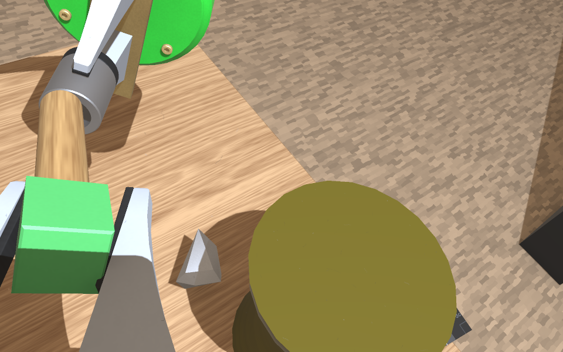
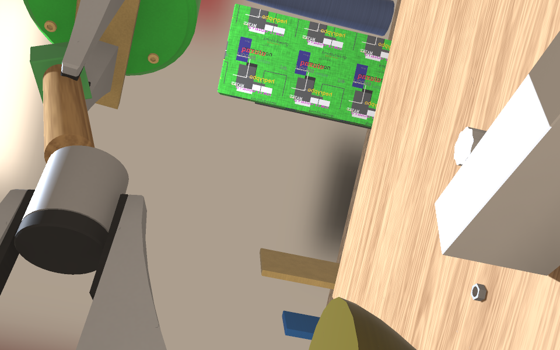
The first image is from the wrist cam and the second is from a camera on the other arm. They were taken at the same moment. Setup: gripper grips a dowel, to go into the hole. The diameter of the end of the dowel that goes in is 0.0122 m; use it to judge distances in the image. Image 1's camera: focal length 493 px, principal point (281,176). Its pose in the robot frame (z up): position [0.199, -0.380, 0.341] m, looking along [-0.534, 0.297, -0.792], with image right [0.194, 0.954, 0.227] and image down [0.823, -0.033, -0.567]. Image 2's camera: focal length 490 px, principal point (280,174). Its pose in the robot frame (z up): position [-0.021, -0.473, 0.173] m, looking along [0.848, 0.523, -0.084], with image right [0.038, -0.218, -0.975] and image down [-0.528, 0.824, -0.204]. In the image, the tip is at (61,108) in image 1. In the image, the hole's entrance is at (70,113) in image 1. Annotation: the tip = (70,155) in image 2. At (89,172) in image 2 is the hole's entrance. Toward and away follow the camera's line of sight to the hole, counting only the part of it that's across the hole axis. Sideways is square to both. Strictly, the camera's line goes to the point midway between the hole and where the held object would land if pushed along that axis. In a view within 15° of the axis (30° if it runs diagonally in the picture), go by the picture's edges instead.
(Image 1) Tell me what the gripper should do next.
Swing the dowel's rear end 10 degrees to the left and 25 degrees away from the viewer, pivoting on its tip. Shift the dowel 2.9 mm to the right and 4.8 mm away from the viewer. Then push it straight in.

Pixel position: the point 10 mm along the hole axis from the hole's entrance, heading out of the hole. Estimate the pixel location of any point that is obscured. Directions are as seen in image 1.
(59,134)

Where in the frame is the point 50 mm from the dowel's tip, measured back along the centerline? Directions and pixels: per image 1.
(62,195)

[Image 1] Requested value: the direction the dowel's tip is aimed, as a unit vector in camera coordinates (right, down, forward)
[-0.35, -0.51, 0.78]

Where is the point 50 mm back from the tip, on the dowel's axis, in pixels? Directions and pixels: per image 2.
(63,87)

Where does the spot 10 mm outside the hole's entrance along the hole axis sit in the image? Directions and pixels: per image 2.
(98,145)

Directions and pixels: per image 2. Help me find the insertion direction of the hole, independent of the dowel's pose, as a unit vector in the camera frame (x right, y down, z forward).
[0.01, 0.73, -0.68]

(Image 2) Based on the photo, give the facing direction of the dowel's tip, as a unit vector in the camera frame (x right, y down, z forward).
[0.39, 0.49, -0.78]

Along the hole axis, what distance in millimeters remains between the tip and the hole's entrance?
4.1 mm

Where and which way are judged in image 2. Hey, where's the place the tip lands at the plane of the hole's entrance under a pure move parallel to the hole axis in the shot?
(65,167)

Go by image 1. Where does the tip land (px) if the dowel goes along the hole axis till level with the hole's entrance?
(65,100)

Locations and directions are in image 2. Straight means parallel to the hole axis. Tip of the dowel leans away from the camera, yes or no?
No

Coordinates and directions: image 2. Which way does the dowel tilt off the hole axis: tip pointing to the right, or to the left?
right

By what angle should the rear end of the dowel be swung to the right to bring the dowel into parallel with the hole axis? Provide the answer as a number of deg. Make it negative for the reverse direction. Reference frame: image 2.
12
